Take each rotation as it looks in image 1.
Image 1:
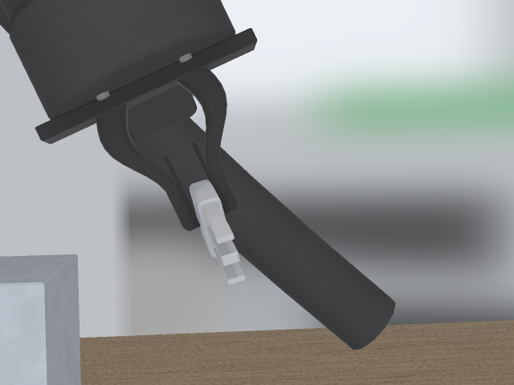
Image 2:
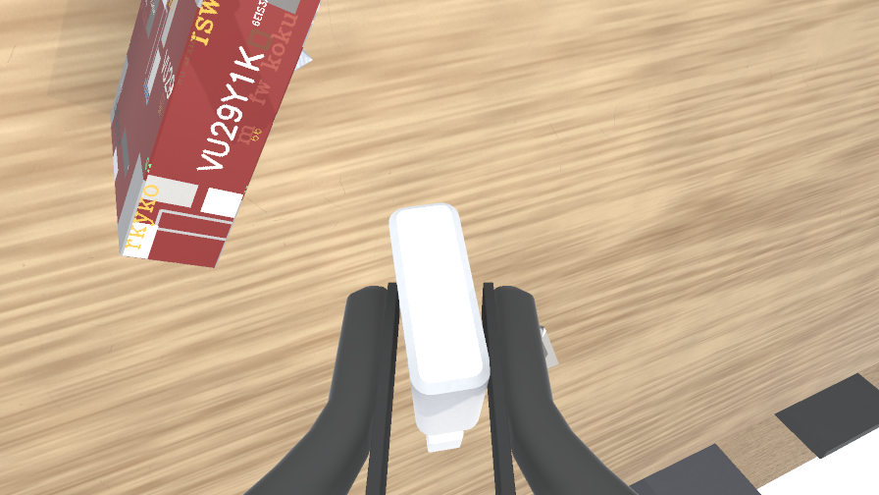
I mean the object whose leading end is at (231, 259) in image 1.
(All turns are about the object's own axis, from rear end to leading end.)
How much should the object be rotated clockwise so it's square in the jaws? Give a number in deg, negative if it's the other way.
-9
